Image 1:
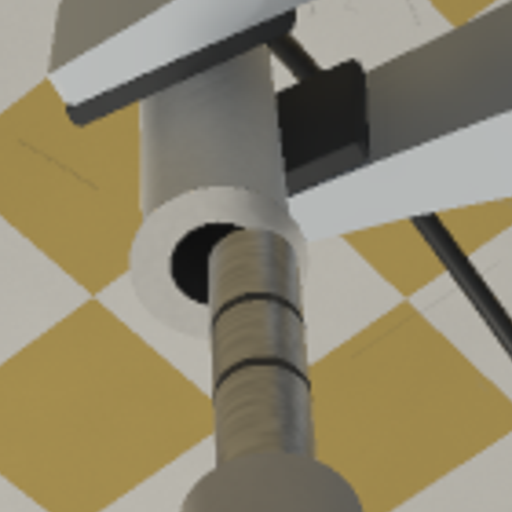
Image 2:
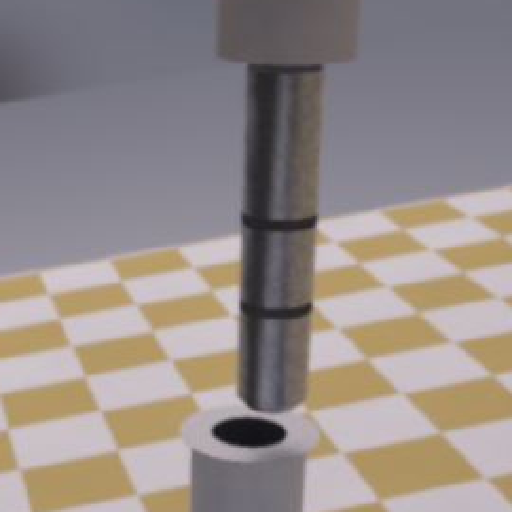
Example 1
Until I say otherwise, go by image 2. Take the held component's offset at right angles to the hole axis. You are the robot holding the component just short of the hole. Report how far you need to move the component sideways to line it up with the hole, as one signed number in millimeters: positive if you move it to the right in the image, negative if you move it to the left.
-1.9 mm
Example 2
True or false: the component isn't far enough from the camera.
True
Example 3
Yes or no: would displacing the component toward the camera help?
No
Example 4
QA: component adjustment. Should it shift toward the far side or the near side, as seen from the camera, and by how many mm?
Far side, 3.2 mm
